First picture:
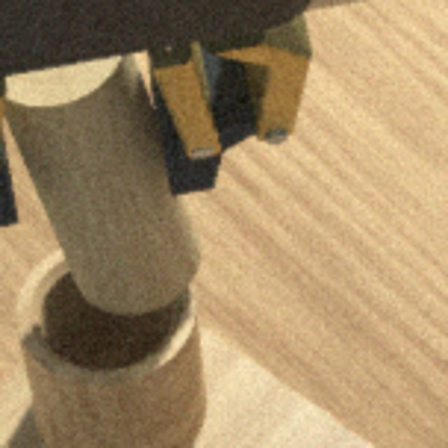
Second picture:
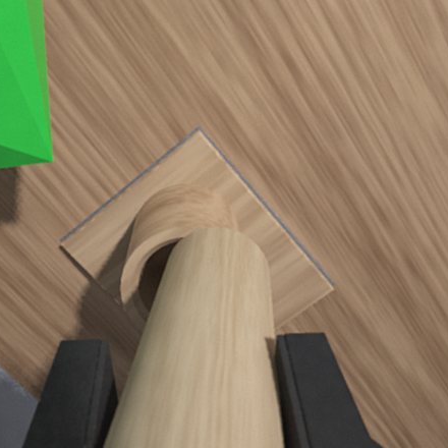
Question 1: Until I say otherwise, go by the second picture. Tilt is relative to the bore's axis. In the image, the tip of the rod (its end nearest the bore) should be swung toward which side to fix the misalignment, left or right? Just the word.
left
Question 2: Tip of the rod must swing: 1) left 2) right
1
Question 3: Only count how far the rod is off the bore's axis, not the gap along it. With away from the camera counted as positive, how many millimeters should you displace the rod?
7.3 mm
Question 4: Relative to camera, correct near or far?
Far
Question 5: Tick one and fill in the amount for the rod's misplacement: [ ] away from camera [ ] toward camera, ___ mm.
Toward camera, 7.3 mm
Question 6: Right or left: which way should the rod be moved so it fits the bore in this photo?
left
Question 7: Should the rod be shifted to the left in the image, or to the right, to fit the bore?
It should be shifted to the left.
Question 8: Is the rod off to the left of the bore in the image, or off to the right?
It's off to the right.
